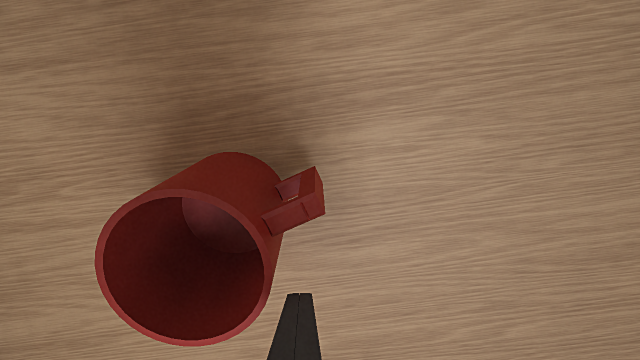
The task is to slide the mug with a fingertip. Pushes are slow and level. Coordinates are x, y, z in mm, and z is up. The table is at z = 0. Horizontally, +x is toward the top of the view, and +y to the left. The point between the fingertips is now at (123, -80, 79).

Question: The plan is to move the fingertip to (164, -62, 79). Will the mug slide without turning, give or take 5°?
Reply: No

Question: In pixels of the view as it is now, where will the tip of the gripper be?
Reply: (259, 219)

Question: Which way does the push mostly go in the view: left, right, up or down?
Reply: up

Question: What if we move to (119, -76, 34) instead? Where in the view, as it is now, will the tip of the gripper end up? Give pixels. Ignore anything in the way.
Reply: (296, 259)

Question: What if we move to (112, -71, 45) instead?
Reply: (288, 278)

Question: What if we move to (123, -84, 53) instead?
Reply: (309, 269)

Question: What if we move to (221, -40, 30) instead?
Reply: (231, 93)

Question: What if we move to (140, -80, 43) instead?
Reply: (302, 234)

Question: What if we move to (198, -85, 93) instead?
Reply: (307, 152)

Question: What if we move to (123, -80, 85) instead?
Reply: (299, 303)
